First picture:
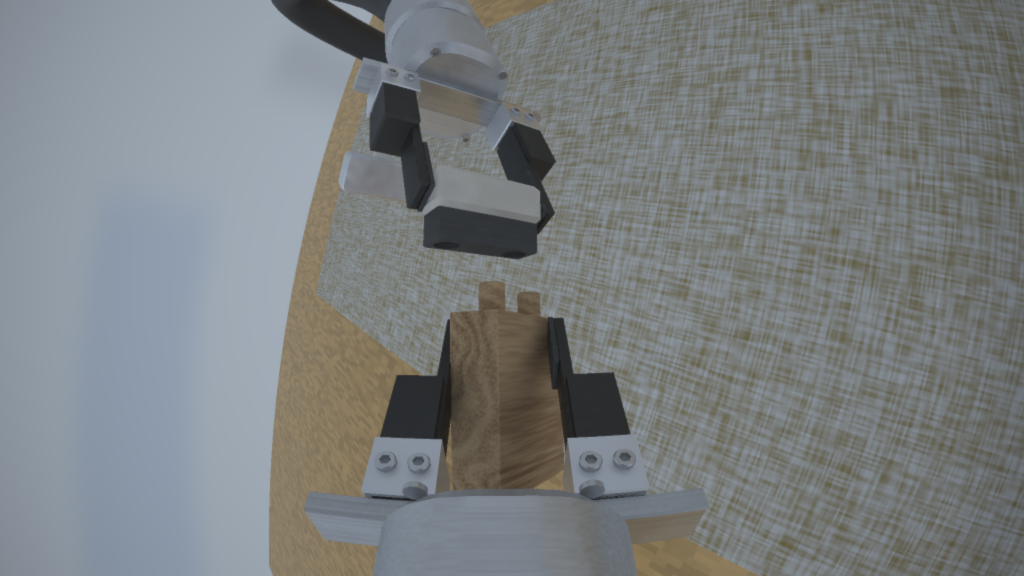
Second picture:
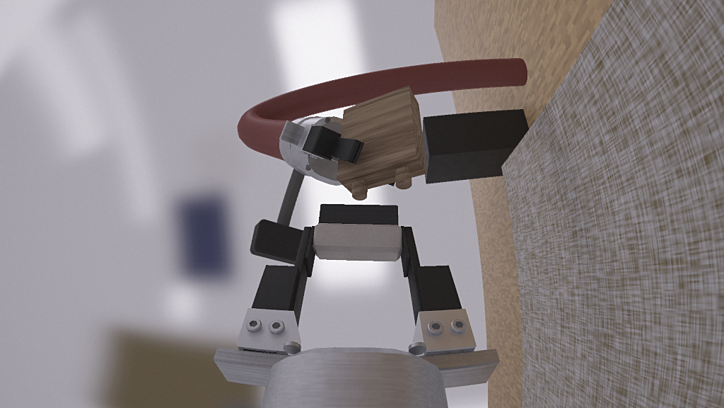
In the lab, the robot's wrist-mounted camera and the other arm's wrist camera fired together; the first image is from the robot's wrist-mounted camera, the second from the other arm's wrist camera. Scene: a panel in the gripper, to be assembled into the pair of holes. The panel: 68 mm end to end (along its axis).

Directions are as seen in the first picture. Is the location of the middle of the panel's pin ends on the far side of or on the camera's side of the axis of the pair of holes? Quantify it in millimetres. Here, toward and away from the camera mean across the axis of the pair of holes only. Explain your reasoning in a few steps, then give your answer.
The first picture: tip at (511, 288), pair of holes at (481, 250)
The second picture: tip at (381, 191), pair of holes at (359, 210)
Let g be the gap along the axis, d the offset away from the first picture's camera, and s the offset to the right in the first picture
s ≈ 10.0 mm
In the first picture it looks 13.1 mm out along the axis: 0.97 g + 0.24 d - 0.01 s = 13.1
In the second picture it looks 11.1 mm across the axis (right is positive): 0.49 d + 0.87 s = 11.1
Solving: g = 12.4 mm, d = 4.9 mm
Answer: 4.9 mm to the far side
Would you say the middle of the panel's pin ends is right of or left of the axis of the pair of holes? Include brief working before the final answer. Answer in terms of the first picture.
Tip at (511, 288), pair of holes at (481, 250)
Gap along the axis ≈ 12.3 mm
Pushed straight in, it lands at (510, 253)
Its miss has a component of 29.0 px right
Scale that way ≈ 2.9 px/mm
Offset = 29.0 / 2.9 = 10.0 mm
Answer: right
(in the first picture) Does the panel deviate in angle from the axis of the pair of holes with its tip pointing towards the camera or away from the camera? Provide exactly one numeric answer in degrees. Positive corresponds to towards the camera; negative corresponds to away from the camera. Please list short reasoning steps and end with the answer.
Tip at (511, 288)
50 mm back along its center line: (513, 433)
If it were straight, that would be at (513, 433)
The difference has a component of 0.0 px away from the camera
At about 0.5 px/mm, that's 0.0 / 0.5 = 0.0 mm
Its tail end leans asin(0.0 / 50) = 0° that way
Answer: 0
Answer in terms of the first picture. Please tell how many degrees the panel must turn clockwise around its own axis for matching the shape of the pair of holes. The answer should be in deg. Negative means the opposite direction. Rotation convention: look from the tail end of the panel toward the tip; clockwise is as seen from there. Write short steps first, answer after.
Across its tip, its midline runs from (501, 289) to (522, 287)
Matched to the pair of holes, that would run from (505, 289) to (518, 286)
So it's rolled about 27° clockwise
Answer: -27
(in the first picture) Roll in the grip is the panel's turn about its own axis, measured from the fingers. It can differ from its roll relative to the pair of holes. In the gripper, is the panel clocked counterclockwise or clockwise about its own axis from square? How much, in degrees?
29° counterclockwise
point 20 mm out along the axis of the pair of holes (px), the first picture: (482, 308)
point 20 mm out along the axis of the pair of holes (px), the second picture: (360, 178)
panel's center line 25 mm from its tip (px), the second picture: (381, 155)
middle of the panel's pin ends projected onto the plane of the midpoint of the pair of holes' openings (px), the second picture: (380, 211)
